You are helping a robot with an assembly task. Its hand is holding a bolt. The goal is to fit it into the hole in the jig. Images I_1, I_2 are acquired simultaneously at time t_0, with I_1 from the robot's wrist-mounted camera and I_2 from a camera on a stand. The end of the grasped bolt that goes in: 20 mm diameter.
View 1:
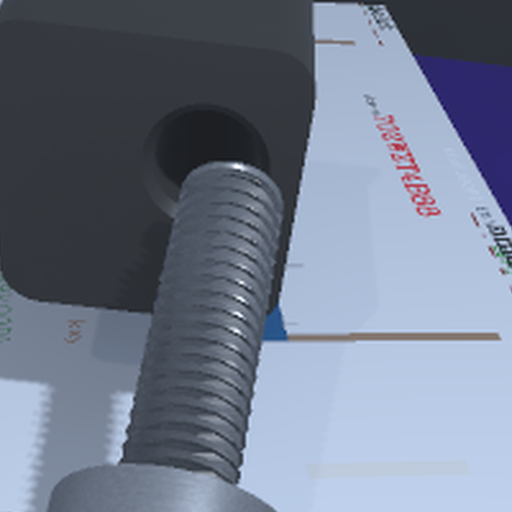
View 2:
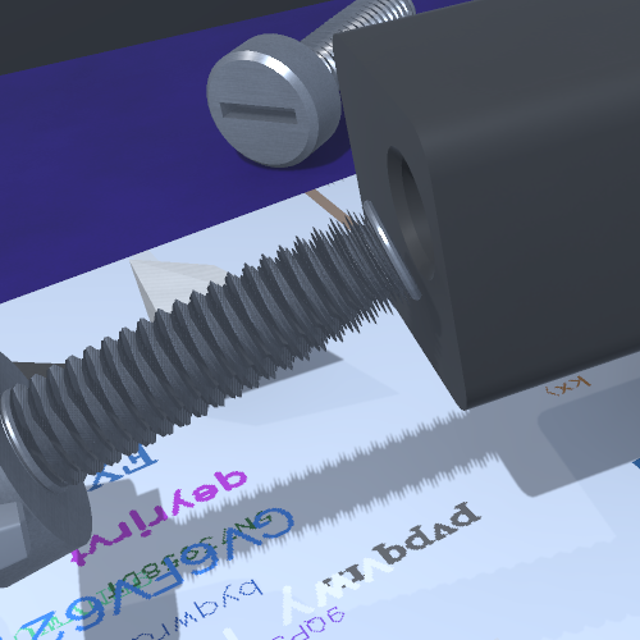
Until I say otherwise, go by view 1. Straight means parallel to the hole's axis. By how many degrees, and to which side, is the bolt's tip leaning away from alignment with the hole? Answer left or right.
4 degrees, right
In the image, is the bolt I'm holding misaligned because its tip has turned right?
Yes
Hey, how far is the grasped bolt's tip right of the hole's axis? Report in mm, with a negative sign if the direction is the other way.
5.6
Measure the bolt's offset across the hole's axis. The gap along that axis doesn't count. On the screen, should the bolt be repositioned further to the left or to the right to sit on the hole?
It should be repositioned further to the left.
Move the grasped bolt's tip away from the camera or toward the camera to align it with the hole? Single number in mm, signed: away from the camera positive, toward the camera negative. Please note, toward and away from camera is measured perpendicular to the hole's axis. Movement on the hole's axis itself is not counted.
-2.7
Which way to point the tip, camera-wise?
Away from the camera.
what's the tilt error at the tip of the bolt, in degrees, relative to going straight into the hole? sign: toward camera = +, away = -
+16°
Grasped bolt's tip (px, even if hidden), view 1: [232, 199]
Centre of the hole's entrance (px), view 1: [205, 169]
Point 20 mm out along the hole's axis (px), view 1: [197, 228]
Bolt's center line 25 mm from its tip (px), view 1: [211, 306]
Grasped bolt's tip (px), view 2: [396, 248]
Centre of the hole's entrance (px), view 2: [410, 213]
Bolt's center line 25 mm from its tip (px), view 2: [264, 318]
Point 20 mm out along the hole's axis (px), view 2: [298, 245]
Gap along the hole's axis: 4.7 mm
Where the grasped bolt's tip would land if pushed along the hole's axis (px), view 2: [422, 240]
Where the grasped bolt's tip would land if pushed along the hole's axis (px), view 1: [233, 185]
